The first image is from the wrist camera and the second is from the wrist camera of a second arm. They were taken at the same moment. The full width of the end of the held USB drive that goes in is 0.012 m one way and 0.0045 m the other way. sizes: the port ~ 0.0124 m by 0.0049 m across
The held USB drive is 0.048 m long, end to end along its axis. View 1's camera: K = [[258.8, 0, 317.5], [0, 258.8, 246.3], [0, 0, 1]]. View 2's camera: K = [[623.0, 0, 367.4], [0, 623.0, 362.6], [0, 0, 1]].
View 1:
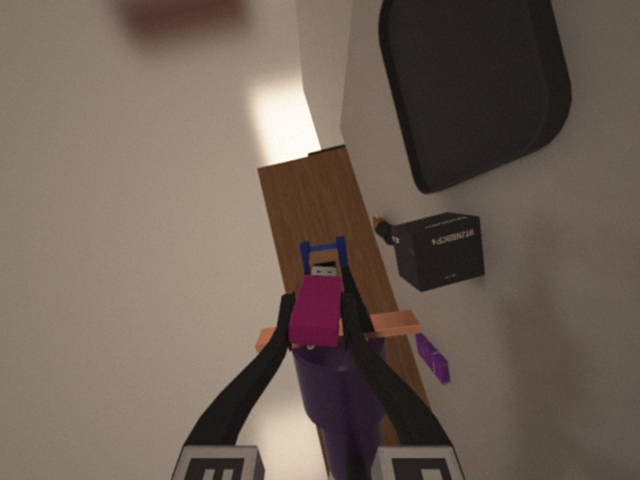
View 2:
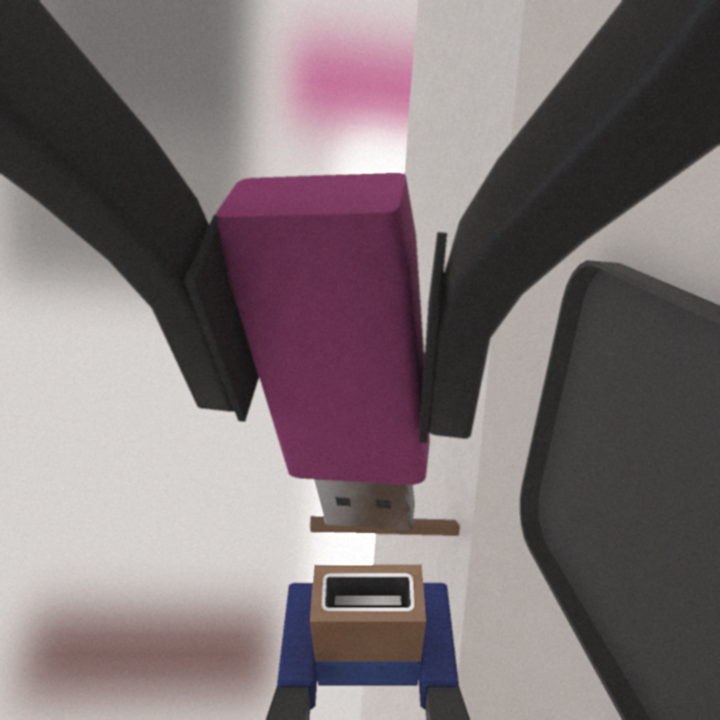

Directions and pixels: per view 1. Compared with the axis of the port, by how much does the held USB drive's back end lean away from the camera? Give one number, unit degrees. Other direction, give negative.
0.1
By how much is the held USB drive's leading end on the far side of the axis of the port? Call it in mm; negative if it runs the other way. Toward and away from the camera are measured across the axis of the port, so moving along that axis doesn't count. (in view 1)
-4.2
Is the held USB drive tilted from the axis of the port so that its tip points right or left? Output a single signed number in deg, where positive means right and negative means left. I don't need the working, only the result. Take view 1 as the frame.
6.4
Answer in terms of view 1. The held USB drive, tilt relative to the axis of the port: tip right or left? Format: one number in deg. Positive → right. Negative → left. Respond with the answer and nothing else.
6.4
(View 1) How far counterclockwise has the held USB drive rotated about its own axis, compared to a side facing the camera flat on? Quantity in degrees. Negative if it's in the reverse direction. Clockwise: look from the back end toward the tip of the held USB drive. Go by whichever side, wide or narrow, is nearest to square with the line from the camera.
8.8
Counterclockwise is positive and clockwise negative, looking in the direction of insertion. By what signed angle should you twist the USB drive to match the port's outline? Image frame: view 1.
+8.8°
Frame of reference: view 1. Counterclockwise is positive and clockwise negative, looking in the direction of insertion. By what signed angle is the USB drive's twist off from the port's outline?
-8.8°
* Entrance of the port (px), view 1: (324, 266)
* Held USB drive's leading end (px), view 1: (325, 270)
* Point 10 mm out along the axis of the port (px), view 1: (325, 275)
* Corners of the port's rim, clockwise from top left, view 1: (313, 264), (335, 261), (336, 269), (314, 272)
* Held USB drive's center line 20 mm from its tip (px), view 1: (321, 291)
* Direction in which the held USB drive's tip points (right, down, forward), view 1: [0.11, -0.37, 0.92]
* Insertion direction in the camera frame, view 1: [0.00, -0.37, 0.93]
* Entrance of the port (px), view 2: (367, 591)
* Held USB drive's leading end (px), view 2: (370, 514)
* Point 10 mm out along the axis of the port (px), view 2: (367, 554)
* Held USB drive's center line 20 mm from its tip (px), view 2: (352, 412)
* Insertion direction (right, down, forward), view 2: [0.00, 0.75, 0.66]
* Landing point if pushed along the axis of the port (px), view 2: (370, 565)
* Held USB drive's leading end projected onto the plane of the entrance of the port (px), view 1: (324, 259)
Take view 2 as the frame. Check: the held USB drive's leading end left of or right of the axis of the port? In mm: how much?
0.3 mm right
